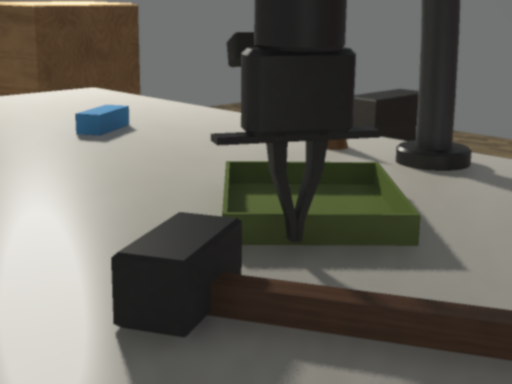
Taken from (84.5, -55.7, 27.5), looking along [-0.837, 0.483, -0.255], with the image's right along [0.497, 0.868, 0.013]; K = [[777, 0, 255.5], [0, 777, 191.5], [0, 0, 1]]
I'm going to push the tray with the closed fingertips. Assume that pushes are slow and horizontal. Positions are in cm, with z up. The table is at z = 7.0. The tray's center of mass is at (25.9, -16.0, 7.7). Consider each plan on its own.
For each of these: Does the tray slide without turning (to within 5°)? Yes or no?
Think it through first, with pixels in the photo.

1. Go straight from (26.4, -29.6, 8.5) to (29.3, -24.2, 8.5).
Center of mass: (310, 204)
Path: (180, 216) to (252, 217)
Looking along the push, its line passes 6.9 cm right of the center of mass.
Pushing on the right turns it counterclockwise.
Answer: No

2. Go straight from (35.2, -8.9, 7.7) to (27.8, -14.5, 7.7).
Center of mass: (310, 204)
Path: (434, 220) to (334, 207)
The line of the push goes through the center of mass.
That leaves almost no lever to turn it.
Answer: Yes

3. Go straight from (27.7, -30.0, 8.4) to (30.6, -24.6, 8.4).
Center of mass: (310, 204)
Path: (182, 222) to (255, 222)
Looking along the push, its line passes 8.3 cm right of the center of mass.
Pushing on the right turns it counterclockwise.
Answer: No

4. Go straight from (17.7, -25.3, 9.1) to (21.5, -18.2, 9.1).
Center of mass: (310, 204)
Path: (182, 182) to (266, 182)
Looking along the push, its line passes 2.8 cm left of the center of mass.
Pushing on the left turns it clockwise.
Answer: No

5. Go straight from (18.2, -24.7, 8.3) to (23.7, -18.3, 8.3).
Center of mass: (310, 204)
Path: (191, 190) to (277, 195)
Looking along the push, its line passes 0.2 cm left of the center of mass.
That leaves almost no lever to turn it.
Answer: Yes

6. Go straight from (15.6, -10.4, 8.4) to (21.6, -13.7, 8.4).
Center of mass: (310, 204)
Path: (300, 168) to (306, 184)
The line of the push goes through the center of mass.
That leaves almost no lever to turn it.
Answer: Yes

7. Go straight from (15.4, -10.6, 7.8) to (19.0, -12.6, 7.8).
Center of mass: (310, 204)
Path: (297, 174) to (300, 184)
Looking along the push, its line passes 0.3 cm right of the center of mass.
That leaves almost no lever to turn it.
Answer: Yes

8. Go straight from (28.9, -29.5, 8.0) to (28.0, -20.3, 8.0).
Center of mass: (310, 204)
Path: (194, 230) to (282, 213)
Looking along the push, its line passes 1.6 cm right of the center of mass.
Pushing on the right turns it counterclockwise.
Answer: No
